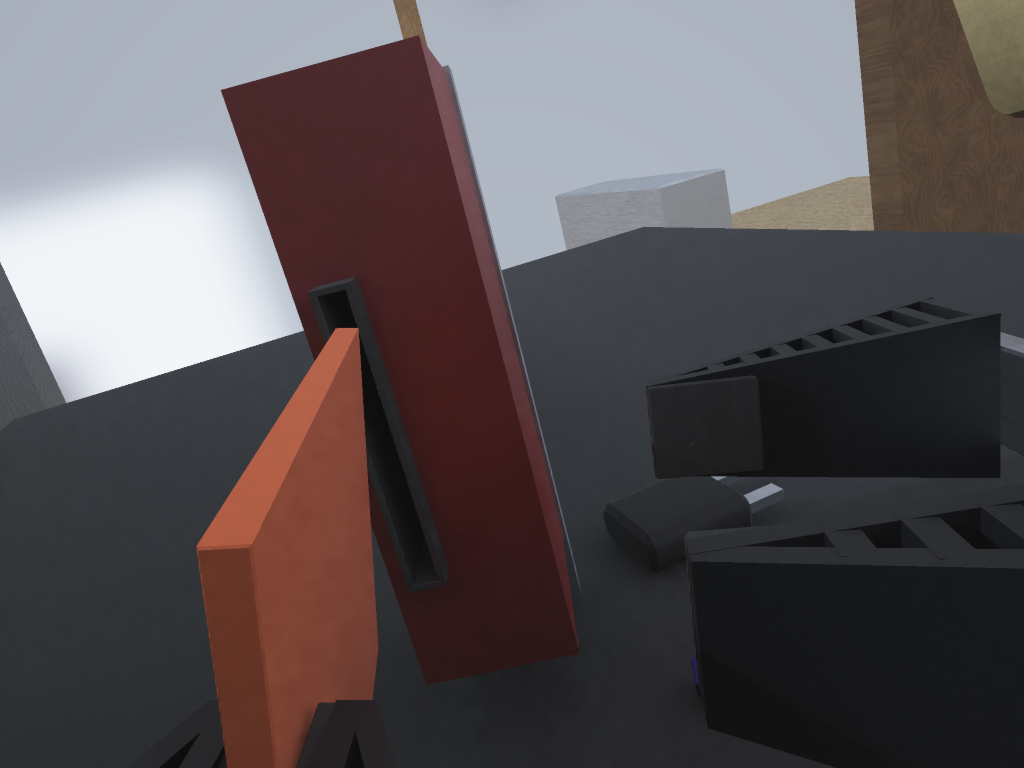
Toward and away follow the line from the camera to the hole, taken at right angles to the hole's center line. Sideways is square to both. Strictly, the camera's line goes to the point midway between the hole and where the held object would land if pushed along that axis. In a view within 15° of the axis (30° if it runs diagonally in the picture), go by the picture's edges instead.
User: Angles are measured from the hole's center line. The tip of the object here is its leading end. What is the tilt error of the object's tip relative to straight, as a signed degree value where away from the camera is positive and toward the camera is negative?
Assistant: +4°
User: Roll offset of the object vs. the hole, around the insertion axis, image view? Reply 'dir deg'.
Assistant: cw 14
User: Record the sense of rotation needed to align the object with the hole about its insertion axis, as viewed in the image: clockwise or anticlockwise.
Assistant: anticlockwise
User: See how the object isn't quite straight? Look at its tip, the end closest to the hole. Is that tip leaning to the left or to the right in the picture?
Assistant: Left
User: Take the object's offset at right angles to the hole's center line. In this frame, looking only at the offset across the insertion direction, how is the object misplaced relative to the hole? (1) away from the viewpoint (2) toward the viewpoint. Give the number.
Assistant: 1
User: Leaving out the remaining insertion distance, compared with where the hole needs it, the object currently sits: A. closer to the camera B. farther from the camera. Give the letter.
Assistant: B
